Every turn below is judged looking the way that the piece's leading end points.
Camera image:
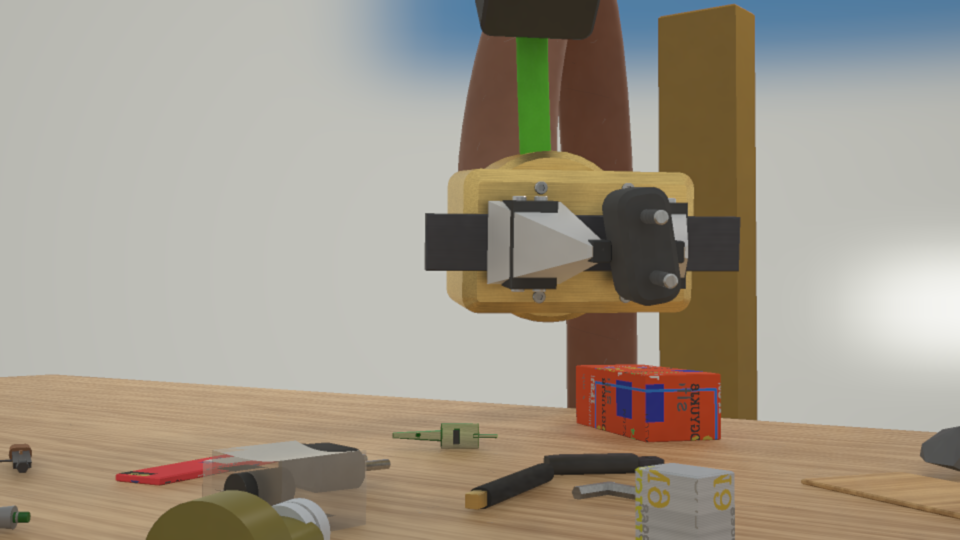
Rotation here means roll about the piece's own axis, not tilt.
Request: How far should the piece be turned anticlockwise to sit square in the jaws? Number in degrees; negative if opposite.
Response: +10
